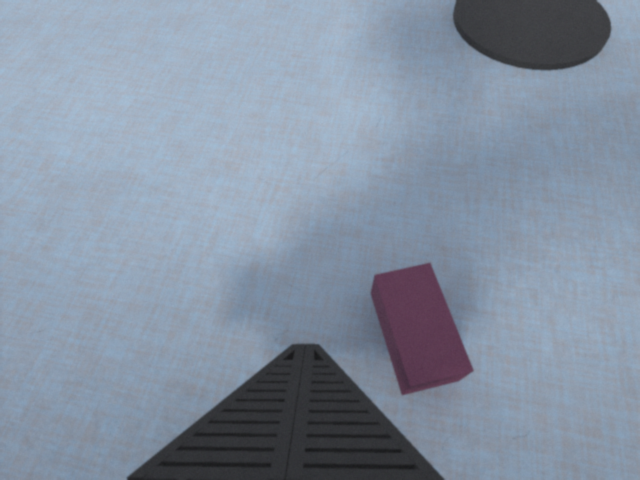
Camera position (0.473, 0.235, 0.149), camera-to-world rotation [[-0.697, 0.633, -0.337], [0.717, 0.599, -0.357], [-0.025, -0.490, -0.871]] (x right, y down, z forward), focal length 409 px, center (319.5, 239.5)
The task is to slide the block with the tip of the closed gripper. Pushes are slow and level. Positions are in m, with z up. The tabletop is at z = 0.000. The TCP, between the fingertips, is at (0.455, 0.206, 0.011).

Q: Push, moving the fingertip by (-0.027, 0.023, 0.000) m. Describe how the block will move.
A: It slides, and turns counterclockwise by about 30° (seen from above).

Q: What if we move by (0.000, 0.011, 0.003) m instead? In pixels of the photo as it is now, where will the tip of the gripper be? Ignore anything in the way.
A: (330, 378)

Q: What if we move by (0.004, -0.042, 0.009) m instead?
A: (211, 275)
